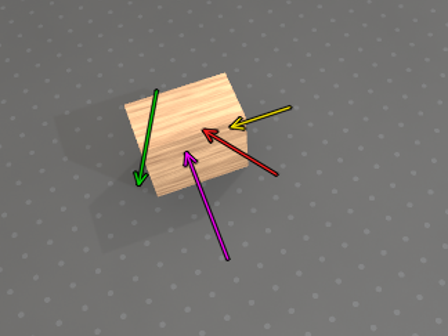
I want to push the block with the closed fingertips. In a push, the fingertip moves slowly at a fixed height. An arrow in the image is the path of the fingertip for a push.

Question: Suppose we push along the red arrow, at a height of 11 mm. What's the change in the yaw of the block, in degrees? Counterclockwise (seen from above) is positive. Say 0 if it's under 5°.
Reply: 45
